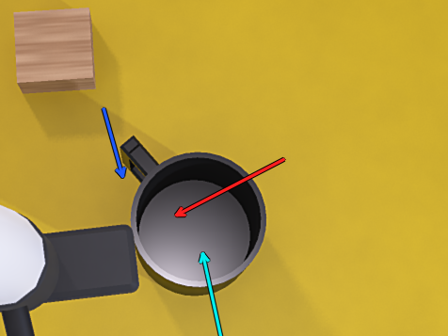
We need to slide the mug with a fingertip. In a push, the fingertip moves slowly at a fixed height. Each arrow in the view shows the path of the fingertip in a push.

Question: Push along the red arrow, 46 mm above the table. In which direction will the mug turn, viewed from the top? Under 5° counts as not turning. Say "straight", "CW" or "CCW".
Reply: CCW
